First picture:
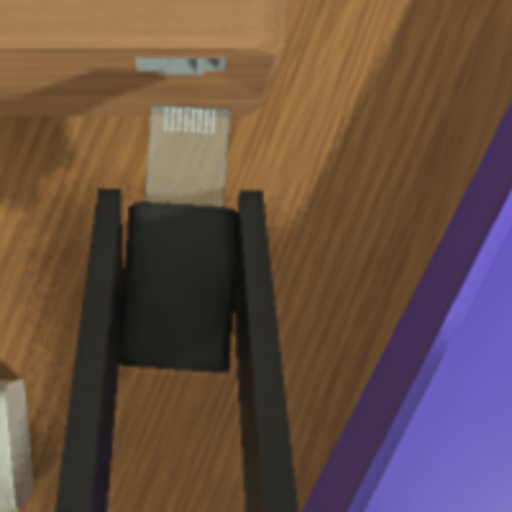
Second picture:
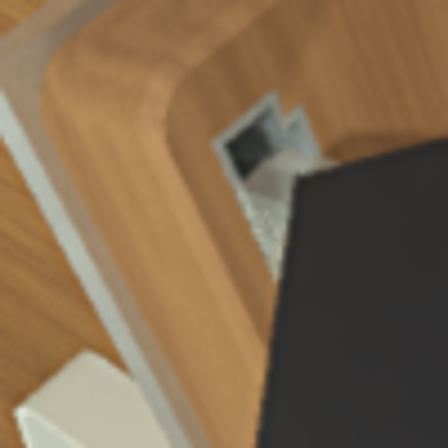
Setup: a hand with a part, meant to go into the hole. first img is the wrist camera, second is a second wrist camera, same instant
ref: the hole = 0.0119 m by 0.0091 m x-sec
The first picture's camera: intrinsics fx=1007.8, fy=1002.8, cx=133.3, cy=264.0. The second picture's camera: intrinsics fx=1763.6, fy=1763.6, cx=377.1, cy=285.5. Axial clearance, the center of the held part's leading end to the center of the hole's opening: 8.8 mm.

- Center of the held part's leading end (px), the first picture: (190, 110)
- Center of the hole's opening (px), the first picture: (180, 64)
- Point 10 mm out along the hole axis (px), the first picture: (179, 126)
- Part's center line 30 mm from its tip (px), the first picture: (177, 308)
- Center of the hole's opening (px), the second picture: (269, 173)
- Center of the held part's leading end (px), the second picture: (278, 215)
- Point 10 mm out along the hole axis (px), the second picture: (338, 189)
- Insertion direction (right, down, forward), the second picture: [-0.70, -0.20, 0.68]
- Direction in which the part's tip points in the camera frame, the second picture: [-0.70, -0.25, 0.66]
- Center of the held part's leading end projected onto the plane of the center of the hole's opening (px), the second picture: (218, 199)
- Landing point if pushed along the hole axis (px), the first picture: (190, 53)
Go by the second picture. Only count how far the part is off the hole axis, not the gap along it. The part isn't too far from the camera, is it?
No, it isn't.
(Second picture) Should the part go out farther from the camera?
Yes
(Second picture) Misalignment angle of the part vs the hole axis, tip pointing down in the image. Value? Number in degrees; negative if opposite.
-3
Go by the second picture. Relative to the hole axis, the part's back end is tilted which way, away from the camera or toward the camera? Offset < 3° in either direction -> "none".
none
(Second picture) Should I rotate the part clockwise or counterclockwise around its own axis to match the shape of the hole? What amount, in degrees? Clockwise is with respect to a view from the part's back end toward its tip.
0°
